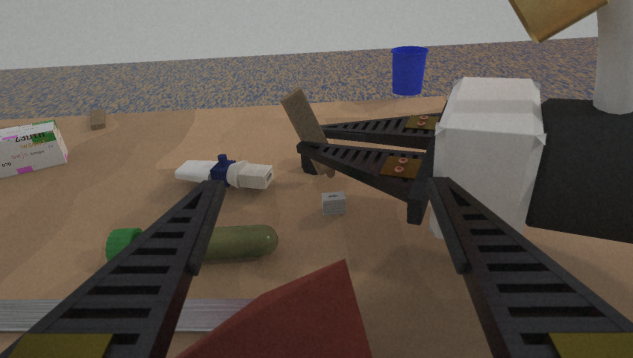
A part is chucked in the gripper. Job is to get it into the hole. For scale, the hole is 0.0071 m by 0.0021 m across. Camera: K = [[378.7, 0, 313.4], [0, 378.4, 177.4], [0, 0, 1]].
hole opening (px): (333, 196)
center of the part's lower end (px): (332, 176)
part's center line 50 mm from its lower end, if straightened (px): (330, 97)
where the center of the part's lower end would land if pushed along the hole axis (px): (332, 193)

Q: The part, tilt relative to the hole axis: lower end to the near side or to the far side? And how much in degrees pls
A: far side, 4.6°

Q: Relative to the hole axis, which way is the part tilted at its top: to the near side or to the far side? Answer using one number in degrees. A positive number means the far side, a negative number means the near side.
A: -4.6

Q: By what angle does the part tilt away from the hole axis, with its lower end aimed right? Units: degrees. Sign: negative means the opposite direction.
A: +21.1

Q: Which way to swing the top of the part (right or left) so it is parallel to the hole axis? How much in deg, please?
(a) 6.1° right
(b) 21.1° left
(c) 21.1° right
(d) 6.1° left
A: c

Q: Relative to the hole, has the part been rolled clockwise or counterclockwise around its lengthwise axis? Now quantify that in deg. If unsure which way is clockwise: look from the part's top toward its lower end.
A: Unclear from this view: somewhere between 8.0° counterclockwise and 50.0° counterclockwise. A closer look or another angle would help.

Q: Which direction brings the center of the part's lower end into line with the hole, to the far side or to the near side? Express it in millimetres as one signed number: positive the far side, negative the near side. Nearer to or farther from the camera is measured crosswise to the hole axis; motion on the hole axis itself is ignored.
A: -3.1
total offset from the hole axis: 3.1 mm
